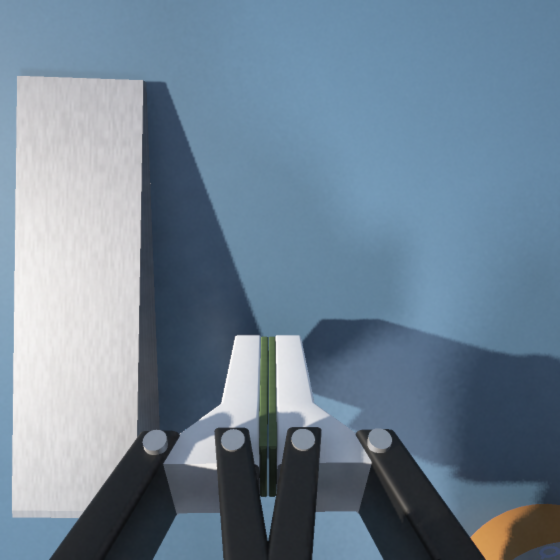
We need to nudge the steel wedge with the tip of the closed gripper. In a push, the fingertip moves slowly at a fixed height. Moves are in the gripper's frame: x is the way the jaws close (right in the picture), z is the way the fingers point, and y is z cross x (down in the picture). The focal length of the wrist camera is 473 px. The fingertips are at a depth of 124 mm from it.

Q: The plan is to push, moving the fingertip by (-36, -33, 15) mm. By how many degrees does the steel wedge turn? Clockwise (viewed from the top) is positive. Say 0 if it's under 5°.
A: -16

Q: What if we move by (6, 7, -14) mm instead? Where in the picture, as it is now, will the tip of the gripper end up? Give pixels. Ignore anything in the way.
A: (293, 427)
